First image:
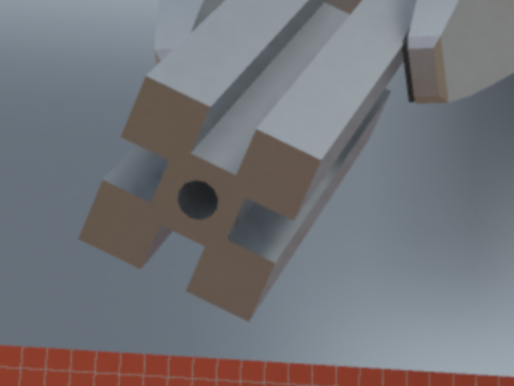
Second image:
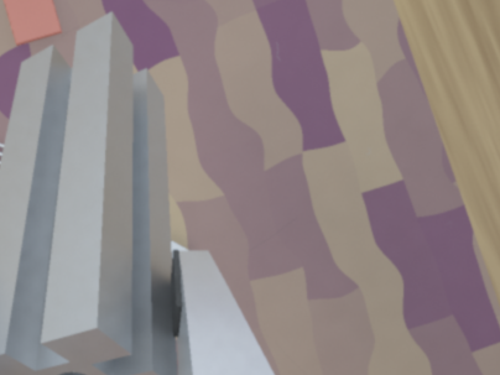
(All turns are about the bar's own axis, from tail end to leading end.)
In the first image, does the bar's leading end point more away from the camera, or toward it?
toward
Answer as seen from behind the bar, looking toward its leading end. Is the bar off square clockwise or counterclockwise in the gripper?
counterclockwise
